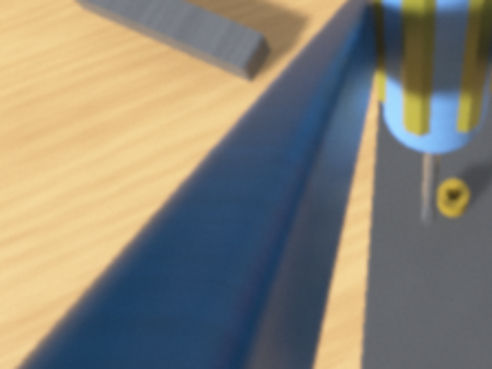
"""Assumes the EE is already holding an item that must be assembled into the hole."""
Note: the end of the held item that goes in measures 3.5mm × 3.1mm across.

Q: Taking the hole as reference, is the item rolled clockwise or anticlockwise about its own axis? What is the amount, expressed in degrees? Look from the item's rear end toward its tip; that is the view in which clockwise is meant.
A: Hard to tell from this view: probably between 18.0 deg clockwise and 24.0 deg anticlockwise. A closer look or another angle would help.
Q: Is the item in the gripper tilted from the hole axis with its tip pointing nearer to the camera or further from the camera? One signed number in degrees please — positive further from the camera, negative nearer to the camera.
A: -0.5
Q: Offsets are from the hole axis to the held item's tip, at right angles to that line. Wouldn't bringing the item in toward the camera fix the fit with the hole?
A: No
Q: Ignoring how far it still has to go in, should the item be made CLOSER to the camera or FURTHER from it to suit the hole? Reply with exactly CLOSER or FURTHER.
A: FURTHER
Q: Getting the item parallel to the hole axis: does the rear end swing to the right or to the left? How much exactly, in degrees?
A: 1.2 deg left
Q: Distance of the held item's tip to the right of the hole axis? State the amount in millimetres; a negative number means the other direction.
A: -6.3
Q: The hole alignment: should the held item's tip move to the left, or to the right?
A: Right
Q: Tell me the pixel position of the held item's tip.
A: (428, 219)
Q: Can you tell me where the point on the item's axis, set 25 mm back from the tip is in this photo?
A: (431, 173)
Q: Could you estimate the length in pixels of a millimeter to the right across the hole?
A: 3.7
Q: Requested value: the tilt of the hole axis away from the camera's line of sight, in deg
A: 25.6
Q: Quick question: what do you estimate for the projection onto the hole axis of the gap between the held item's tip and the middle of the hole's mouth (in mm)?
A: 2.7
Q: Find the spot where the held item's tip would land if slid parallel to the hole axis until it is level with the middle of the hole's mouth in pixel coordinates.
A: (428, 224)
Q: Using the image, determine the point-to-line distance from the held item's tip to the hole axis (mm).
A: 10.8
